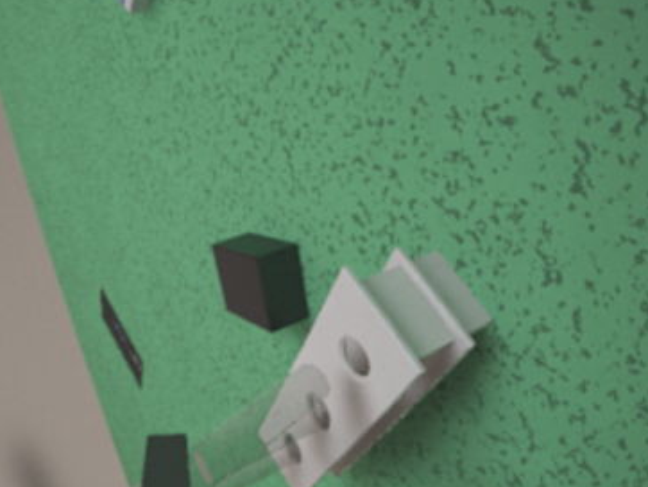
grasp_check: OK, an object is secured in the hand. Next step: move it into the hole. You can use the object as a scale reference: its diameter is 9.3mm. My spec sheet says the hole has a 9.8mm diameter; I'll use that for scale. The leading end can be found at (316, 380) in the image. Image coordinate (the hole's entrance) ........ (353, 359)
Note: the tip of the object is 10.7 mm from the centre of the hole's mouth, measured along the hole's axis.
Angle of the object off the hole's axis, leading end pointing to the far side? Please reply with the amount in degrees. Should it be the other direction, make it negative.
6
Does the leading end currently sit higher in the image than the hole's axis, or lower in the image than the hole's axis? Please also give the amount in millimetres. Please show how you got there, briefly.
Leading end at (316, 380), hole at (353, 359)
Gap along the axis ≈ 10.7 mm
Pushed straight in, it lands at (351, 363)
Its miss has a component of 2.2 px toward the bottom of the picture
Scale that way ≈ 4.25 px/mm
Offset = 2.2 / 4.25 = 0.5 mm
Final answer: Lower, 0.5 mm
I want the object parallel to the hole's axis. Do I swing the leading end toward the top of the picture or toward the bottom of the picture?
Down
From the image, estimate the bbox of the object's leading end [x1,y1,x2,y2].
[302, 364, 329, 395]
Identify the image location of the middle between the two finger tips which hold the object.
(170, 460)
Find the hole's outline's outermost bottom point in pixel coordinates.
(362, 378)
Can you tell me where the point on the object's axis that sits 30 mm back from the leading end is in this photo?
(219, 453)
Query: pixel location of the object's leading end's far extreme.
(307, 384)
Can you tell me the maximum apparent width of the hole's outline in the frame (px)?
42 px
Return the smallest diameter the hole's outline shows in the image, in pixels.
22 px
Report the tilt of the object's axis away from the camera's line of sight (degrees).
56 degrees
